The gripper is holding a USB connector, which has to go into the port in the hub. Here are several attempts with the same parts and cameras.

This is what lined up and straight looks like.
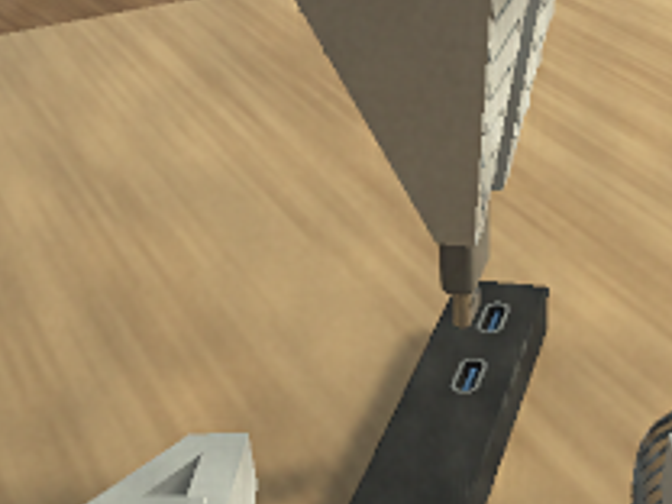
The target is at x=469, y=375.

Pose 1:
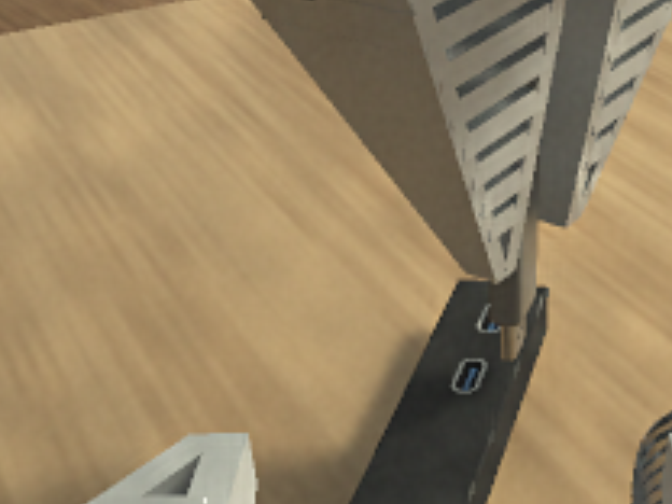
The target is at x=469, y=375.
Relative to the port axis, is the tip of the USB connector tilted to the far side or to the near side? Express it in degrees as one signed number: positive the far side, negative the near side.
-5.3
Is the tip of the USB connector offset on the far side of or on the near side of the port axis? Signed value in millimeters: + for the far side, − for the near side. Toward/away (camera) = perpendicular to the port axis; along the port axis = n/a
1.0
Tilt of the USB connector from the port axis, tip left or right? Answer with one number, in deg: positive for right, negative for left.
-1.3
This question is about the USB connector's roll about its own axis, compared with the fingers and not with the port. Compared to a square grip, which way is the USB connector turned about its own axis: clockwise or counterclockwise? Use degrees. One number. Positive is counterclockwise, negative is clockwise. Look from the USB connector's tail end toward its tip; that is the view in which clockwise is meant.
20.8
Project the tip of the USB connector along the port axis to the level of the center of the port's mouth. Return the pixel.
x=512, y=370
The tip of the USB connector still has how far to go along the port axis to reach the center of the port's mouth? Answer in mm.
4.0 mm

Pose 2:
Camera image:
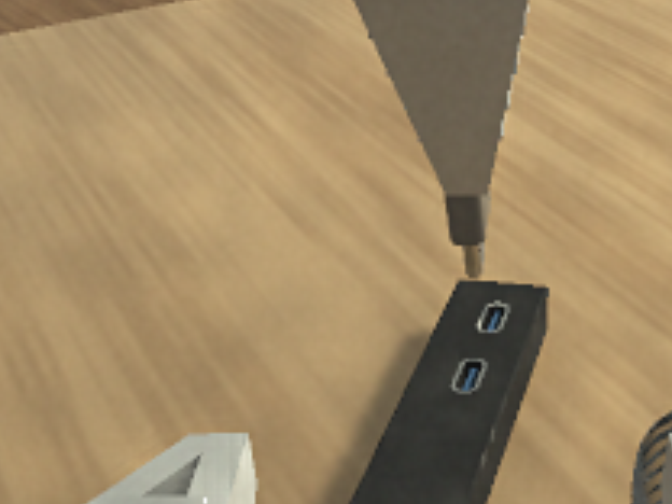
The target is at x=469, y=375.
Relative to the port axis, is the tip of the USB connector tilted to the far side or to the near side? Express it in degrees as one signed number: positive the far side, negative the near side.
4.9
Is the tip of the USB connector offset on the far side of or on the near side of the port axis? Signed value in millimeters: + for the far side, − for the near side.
-0.6
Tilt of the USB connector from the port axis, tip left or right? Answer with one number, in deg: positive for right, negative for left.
4.5
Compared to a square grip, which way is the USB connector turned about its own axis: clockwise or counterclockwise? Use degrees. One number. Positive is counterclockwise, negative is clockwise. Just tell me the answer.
0.0
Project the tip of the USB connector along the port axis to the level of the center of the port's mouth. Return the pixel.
x=479, y=377
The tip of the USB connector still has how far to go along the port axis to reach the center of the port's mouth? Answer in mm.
20.2 mm

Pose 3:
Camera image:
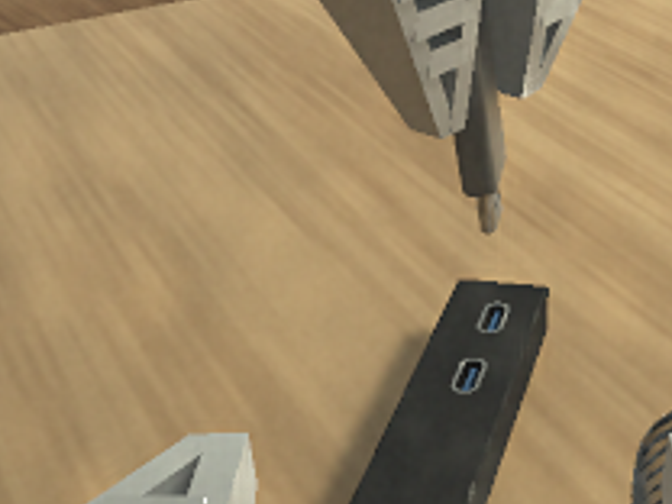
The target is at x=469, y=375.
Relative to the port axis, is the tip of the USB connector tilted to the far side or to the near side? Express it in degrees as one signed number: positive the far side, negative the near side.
0.8
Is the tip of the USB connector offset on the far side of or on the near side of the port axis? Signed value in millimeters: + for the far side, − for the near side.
1.6
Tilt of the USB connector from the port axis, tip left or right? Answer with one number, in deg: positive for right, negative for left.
6.6
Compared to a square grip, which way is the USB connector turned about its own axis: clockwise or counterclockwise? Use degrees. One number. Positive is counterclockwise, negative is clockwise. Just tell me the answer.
31.4
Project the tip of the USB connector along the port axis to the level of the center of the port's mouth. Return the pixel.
x=494, y=369
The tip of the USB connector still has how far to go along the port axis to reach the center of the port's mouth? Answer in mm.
25.9 mm

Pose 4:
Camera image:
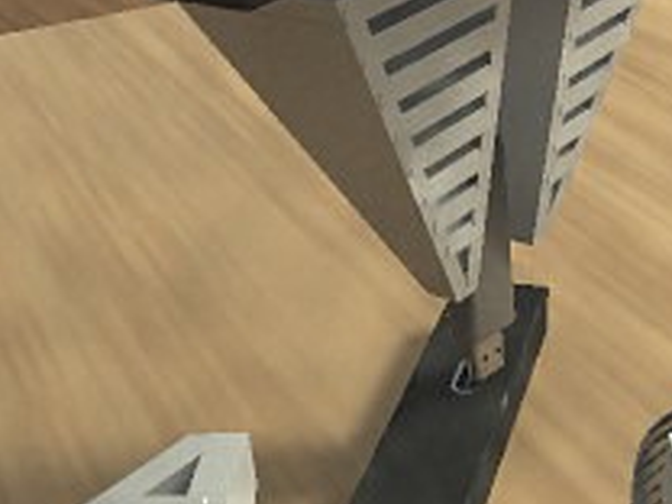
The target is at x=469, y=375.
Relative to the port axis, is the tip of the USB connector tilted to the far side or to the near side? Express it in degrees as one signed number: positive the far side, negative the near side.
-11.7
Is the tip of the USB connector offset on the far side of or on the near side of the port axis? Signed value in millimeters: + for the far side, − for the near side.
-0.5
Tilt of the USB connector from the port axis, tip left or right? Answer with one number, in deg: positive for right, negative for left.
2.6
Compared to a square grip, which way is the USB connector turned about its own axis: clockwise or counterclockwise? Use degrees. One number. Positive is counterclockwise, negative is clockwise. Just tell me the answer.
3.8
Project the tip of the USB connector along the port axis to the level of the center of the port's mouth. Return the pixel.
x=486, y=376
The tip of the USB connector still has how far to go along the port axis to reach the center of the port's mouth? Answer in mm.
0.8 mm

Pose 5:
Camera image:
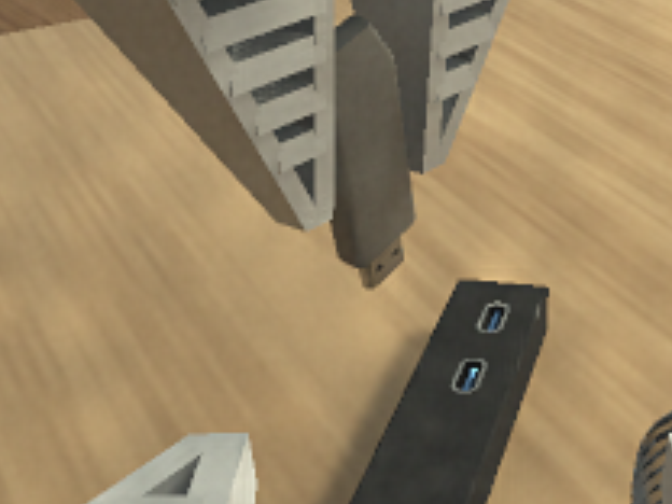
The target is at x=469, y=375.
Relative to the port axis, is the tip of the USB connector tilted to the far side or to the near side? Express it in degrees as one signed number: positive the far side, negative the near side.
18.8
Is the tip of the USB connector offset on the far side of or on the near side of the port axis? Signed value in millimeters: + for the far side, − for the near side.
-3.4
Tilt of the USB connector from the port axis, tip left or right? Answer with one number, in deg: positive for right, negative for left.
3.1
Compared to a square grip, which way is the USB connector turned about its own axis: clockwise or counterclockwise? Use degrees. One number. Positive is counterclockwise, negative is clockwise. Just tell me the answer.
1.7
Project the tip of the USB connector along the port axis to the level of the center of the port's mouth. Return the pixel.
x=393, y=391
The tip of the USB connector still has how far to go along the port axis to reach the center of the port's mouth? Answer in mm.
21.1 mm

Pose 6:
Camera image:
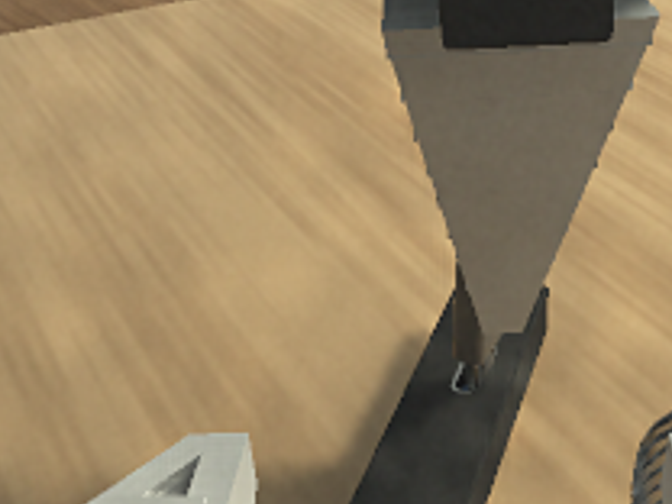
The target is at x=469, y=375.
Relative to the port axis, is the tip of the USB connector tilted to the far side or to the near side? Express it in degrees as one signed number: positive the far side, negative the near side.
10.6
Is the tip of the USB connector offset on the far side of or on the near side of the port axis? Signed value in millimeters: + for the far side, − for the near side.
-0.3
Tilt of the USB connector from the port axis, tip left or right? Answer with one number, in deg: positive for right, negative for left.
-3.9
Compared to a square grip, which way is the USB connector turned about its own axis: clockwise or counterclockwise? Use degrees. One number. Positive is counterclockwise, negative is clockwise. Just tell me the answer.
-27.1
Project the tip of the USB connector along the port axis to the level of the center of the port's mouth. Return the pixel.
x=479, y=375
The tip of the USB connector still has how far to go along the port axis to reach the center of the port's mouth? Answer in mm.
0.7 mm

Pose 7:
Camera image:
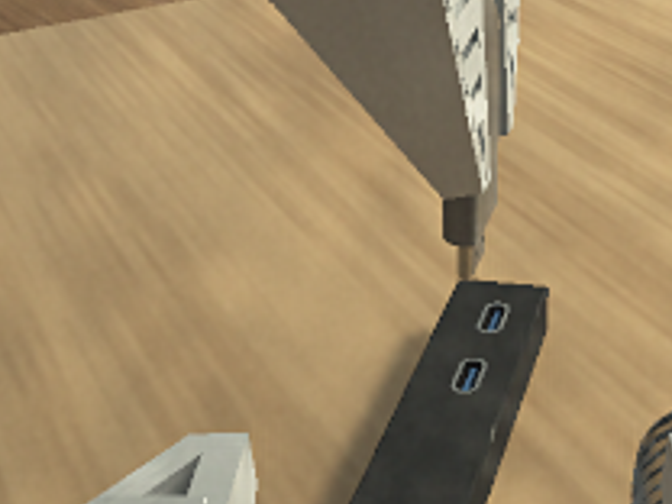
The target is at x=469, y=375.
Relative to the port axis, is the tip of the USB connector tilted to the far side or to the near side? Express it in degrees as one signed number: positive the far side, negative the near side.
6.4
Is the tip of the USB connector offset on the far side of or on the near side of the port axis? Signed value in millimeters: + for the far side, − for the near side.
-1.6
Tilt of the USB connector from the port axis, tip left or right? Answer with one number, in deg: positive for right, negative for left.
-1.3
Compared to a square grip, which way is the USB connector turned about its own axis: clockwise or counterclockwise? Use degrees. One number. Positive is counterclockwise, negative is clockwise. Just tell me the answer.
-5.1
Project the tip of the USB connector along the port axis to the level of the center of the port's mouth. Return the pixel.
x=474, y=380
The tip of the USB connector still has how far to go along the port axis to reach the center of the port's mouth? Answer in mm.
20.7 mm
